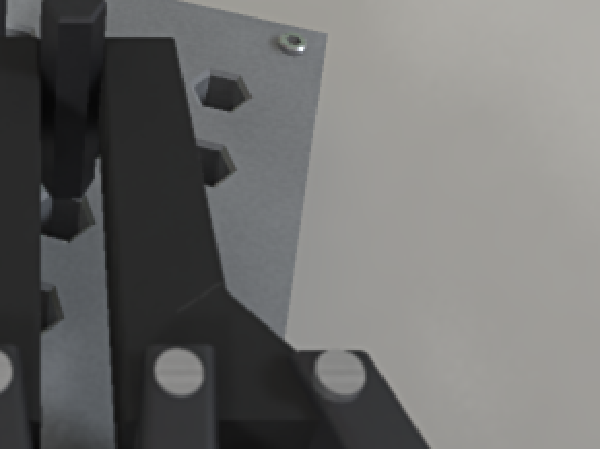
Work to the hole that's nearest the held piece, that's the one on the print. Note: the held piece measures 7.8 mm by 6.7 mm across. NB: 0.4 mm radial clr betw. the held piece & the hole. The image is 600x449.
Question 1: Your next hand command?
Tilt the held piece's rear end 3.7 degrees farther from the camera, pivoting on its bottom. Turn it 16.8 degrees clockwise, as seen from its rear end. Shift the held piece 0.06 cm closer to the camera. Then guide it straight in.
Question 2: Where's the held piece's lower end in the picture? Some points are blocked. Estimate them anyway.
(66, 180)
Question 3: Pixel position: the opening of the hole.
(59, 213)
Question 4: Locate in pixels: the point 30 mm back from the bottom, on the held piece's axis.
(73, 26)
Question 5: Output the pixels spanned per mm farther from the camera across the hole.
5.6
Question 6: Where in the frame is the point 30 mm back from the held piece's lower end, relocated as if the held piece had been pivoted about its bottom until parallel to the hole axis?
(81, 15)
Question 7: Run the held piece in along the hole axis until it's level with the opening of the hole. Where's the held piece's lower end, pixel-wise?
(63, 210)
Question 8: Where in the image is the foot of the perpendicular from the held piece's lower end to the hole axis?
(62, 183)
